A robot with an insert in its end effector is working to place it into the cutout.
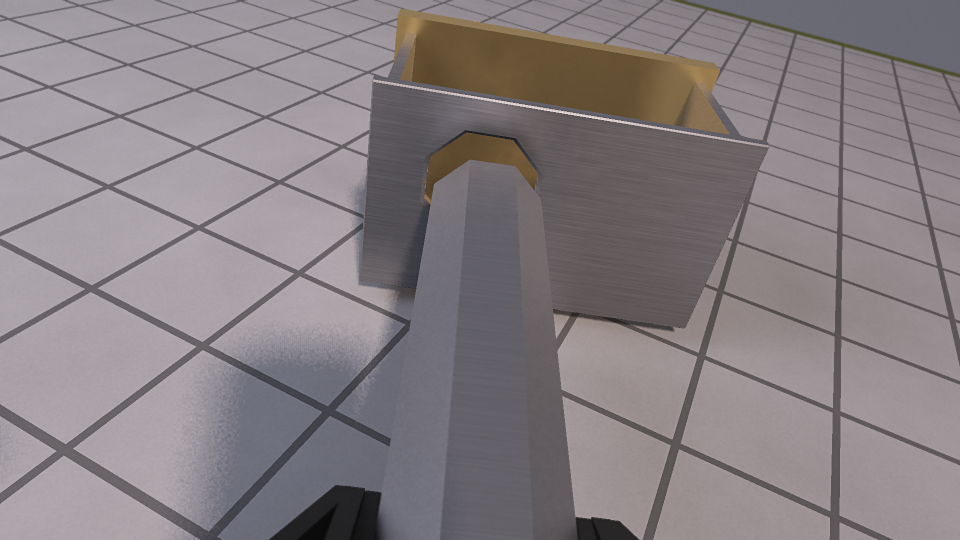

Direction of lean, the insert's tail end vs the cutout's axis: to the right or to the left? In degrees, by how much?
1° right

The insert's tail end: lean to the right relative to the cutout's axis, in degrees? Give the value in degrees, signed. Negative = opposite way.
1

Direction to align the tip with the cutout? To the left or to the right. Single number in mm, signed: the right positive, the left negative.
-1.2

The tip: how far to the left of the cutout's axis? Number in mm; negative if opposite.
-1.2

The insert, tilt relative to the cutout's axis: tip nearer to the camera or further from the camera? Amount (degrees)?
1° further
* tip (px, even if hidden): (484, 209)
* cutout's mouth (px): (480, 188)
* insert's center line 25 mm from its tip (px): (482, 268)
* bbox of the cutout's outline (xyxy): [424, 135, 537, 236]
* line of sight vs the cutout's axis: 29°
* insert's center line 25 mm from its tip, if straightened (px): (481, 269)
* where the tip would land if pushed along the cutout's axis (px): (485, 188)
